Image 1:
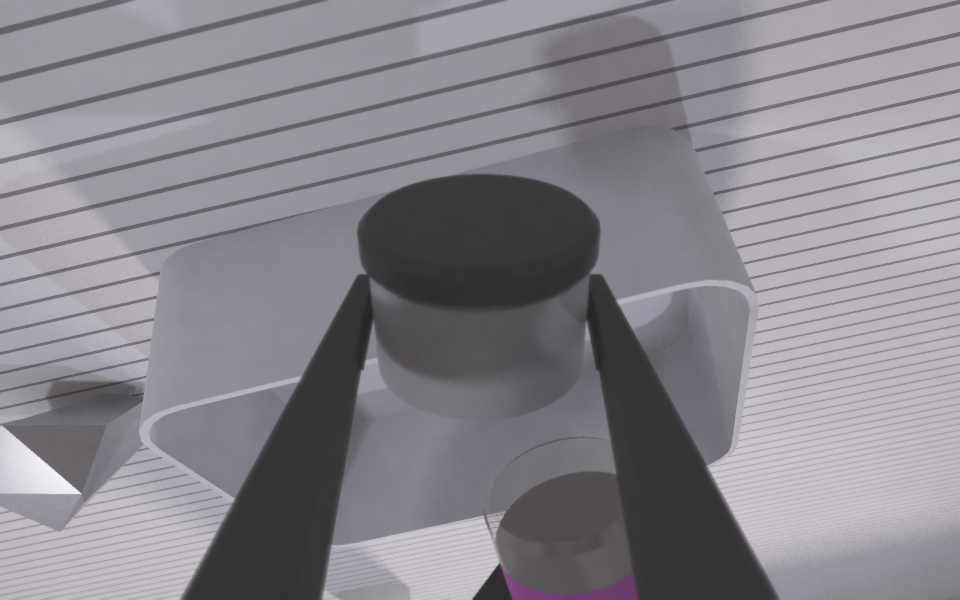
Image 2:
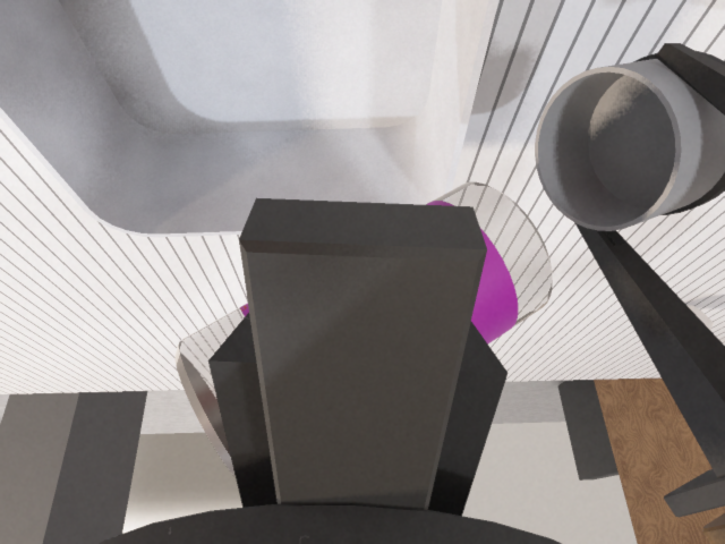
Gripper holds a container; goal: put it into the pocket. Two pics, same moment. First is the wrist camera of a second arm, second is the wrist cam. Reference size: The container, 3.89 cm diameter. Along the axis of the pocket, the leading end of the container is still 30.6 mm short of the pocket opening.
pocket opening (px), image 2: (597, 153)
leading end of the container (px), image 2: (502, 244)
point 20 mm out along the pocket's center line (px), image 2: (545, 166)
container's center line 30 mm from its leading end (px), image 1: (591, 580)
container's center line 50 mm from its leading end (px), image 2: (344, 340)
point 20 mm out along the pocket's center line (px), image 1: (481, 427)
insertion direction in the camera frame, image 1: [-0.01, -0.86, -0.51]
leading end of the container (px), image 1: (563, 485)
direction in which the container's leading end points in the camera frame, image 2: [0.84, -0.48, 0.24]
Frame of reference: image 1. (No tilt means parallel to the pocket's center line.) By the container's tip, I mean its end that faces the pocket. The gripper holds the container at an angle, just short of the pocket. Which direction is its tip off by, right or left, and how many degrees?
Left, 15 degrees
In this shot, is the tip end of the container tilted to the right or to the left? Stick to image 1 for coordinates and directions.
It's tilted to the left.
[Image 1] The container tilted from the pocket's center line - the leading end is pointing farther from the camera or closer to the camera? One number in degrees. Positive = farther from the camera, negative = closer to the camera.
4
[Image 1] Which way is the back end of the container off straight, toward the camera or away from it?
Toward the camera, by 4°.
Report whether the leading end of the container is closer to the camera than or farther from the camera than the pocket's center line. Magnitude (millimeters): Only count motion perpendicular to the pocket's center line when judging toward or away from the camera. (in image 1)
closer, 6.6 mm
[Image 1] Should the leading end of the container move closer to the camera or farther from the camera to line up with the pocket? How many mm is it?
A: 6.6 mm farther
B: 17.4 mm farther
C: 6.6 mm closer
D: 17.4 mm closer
A
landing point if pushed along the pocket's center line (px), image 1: (570, 375)
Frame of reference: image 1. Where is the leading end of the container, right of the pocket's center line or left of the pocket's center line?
right
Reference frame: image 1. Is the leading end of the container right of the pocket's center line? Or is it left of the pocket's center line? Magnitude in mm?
right, 18.8 mm
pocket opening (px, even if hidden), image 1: (480, 354)
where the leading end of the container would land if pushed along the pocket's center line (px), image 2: (579, 218)
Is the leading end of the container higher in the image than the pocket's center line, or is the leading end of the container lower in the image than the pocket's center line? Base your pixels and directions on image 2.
lower
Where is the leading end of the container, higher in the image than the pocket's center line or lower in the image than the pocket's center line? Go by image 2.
lower
